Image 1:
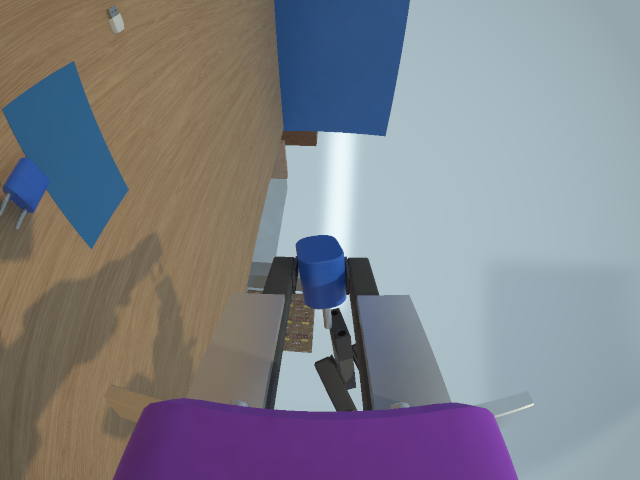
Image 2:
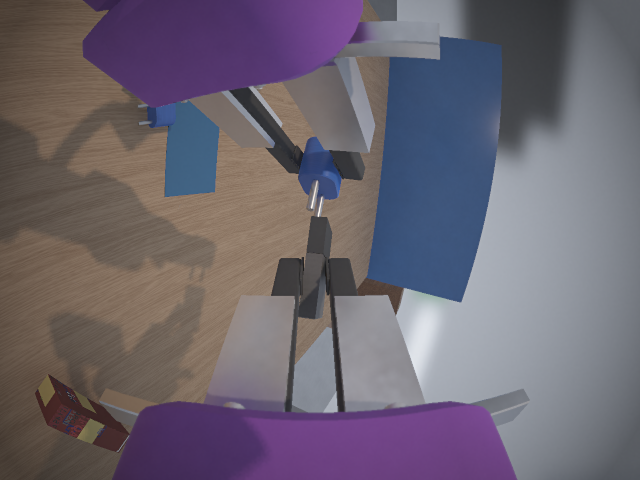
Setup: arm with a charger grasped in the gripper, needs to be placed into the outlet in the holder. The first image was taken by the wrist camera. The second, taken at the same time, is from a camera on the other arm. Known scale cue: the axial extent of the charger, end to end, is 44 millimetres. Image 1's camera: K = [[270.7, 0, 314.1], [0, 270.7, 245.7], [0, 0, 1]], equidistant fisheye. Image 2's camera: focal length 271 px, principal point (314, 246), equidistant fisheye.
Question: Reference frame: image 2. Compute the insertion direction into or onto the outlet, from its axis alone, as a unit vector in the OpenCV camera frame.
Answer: [-0.12, 0.97, -0.22]

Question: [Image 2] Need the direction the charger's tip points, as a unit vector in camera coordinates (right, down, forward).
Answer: [-0.19, 0.96, -0.21]

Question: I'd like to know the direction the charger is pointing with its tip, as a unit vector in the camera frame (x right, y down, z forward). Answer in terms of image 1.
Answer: [0.10, 0.91, 0.40]

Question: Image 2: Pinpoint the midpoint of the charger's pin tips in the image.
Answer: (313, 216)

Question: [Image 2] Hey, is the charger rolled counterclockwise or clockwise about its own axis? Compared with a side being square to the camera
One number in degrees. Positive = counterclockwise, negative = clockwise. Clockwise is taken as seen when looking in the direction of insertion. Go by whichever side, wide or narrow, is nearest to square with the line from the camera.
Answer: -14.4

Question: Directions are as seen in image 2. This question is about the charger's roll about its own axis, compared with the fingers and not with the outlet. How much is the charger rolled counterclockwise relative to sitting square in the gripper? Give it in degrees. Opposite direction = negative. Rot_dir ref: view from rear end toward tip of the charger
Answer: 9.2

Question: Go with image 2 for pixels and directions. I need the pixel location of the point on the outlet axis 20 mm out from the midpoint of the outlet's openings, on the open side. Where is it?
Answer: (326, 191)

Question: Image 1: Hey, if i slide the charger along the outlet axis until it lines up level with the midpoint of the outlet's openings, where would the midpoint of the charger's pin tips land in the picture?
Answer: (326, 323)

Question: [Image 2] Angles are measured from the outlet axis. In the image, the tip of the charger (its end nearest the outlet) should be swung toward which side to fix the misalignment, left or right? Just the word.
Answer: right

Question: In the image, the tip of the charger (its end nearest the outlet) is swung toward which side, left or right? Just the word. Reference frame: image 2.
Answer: left

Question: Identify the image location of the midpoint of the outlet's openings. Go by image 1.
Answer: (337, 322)

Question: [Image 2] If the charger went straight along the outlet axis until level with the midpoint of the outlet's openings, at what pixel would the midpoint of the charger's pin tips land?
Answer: (312, 224)

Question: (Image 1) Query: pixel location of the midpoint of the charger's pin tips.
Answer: (325, 316)

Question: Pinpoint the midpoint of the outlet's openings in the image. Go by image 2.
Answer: (322, 224)

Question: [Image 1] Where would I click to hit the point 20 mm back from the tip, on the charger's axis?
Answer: (322, 287)

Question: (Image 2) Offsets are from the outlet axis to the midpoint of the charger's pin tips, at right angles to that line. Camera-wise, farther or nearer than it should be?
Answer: Farther

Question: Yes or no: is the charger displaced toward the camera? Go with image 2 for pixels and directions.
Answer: No

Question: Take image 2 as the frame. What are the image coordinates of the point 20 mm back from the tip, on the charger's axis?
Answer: (319, 185)

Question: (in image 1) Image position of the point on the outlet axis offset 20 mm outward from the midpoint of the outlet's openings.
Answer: (333, 294)

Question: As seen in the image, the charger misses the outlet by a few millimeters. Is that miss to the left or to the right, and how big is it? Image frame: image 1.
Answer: To the left, 6.4 mm

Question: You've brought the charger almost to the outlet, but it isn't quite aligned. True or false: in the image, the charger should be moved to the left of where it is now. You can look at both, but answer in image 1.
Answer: False
